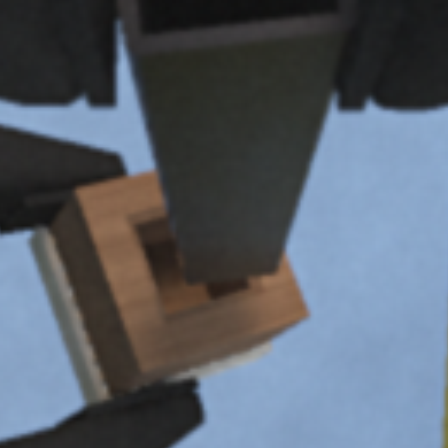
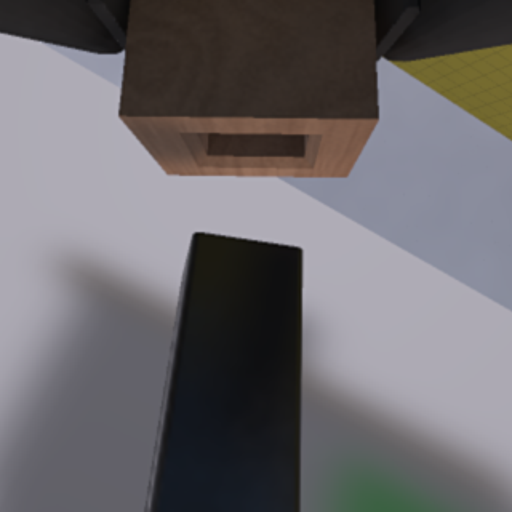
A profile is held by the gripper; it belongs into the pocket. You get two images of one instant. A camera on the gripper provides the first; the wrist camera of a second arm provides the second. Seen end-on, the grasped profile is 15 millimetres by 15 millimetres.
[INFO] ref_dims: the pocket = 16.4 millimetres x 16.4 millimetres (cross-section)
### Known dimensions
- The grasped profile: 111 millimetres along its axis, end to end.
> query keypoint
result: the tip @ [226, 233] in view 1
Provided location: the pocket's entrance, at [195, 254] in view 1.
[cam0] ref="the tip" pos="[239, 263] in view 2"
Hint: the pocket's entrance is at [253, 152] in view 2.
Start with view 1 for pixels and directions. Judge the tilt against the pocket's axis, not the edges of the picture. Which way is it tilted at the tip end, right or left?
right
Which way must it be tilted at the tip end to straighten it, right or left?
left
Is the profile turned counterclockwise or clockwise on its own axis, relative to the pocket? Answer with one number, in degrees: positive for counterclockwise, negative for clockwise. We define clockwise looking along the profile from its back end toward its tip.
-13
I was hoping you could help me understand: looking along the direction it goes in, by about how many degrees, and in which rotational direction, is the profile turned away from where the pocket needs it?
13° clockwise
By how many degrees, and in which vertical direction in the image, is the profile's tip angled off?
10° up
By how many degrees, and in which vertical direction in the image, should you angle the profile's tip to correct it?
10° down
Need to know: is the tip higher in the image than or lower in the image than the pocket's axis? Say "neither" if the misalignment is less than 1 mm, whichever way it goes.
Lower
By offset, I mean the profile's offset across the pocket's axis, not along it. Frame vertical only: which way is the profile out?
Toward the bottom
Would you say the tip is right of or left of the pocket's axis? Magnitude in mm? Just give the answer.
Left, 0.5 mm
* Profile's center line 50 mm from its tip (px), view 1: [226, 158]
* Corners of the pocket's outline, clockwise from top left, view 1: [135, 221], [221, 198], [254, 285], [169, 312]
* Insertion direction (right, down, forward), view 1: [-0.38, 0.31, 0.87]
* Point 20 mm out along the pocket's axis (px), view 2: [249, 289]
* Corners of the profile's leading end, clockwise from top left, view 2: [193, 230], [305, 247], [278, 291], [181, 278]
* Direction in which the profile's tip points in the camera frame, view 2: [0.04, -0.77, 0.64]
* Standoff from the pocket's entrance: 16.6 mm
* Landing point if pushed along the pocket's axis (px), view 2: [243, 150]
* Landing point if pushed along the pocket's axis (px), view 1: [192, 263]
